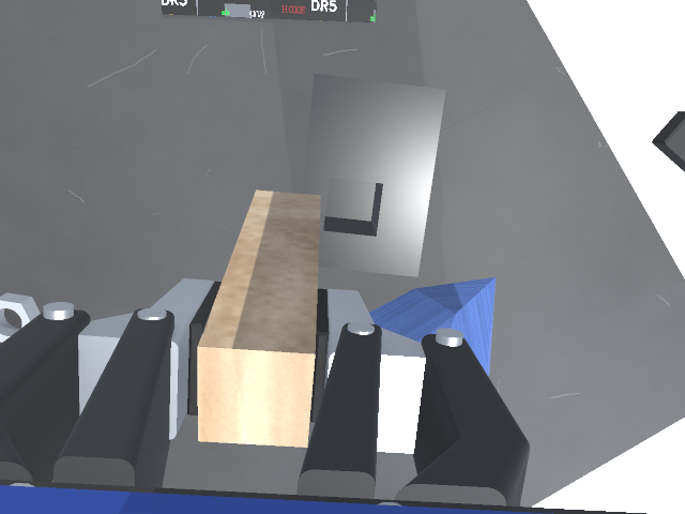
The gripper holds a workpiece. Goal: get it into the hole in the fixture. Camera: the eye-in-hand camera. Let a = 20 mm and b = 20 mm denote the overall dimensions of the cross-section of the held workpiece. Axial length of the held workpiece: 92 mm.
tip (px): [286, 223]
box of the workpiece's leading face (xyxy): [253, 190, 320, 254]
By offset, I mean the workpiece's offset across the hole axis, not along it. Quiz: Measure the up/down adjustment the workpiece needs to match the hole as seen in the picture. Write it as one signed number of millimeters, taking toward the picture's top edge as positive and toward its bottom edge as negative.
-1.8 mm
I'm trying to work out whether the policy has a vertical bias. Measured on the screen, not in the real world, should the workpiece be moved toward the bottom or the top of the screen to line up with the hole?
Bottom
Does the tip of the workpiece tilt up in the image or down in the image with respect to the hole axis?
up
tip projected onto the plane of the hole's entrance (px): [294, 202]
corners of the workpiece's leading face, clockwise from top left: [256, 190], [320, 195], [316, 254], [253, 250]
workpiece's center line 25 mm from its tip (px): [281, 253]
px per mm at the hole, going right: 2.6
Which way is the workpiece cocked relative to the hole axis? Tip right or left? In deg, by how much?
0°
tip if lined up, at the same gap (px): [357, 228]
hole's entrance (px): [353, 207]
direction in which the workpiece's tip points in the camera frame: [-0.02, -0.39, 0.92]
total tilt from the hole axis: 9°
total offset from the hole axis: 22.4 mm
